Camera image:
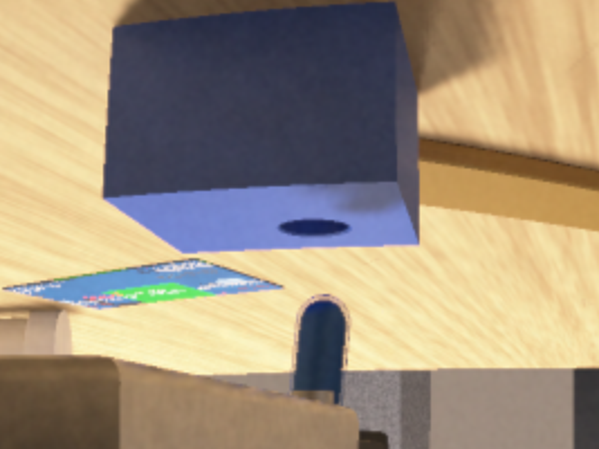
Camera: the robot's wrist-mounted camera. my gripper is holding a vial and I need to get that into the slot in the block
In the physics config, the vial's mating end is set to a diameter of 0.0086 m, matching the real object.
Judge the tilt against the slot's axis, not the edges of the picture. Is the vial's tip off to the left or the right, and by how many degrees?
The right, 5.0°
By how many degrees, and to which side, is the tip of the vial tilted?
5.0° to the right
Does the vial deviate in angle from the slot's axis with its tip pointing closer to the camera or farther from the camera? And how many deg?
0.0 deg
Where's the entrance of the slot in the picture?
[314, 228]
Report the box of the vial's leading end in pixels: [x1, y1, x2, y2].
[313, 292, 338, 297]
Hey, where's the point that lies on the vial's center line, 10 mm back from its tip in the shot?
[319, 358]
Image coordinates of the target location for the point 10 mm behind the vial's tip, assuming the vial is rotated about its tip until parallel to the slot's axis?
[325, 358]
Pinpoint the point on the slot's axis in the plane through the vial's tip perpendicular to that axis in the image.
[313, 298]
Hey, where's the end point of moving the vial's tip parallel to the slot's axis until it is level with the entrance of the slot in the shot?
[326, 223]
